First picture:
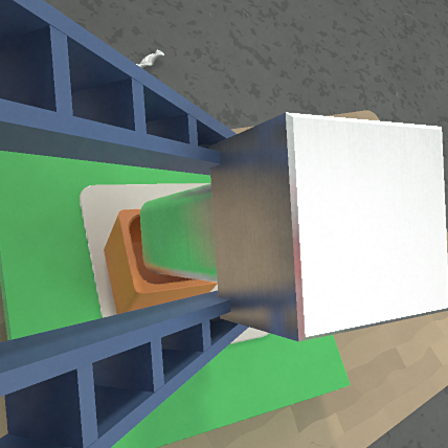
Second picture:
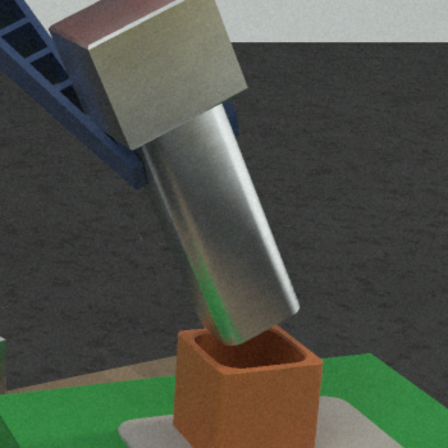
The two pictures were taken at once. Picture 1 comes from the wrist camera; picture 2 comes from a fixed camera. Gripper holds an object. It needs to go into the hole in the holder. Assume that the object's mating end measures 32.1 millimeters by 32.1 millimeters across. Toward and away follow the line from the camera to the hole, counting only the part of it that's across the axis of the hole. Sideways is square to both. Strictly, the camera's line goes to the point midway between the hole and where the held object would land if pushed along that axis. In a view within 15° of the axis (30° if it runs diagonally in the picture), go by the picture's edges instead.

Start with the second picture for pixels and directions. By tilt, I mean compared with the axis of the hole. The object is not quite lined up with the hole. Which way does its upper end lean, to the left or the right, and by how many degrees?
To the left, 23°

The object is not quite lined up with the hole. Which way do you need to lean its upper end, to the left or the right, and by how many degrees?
To the right, 23°

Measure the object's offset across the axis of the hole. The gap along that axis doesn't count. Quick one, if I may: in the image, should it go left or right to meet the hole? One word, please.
right

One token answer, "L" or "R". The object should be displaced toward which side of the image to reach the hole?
R

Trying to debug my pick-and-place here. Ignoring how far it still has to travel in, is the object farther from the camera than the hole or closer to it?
Farther

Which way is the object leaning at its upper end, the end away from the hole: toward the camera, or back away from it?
Toward the camera

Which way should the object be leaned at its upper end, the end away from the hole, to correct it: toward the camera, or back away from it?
Back away from it
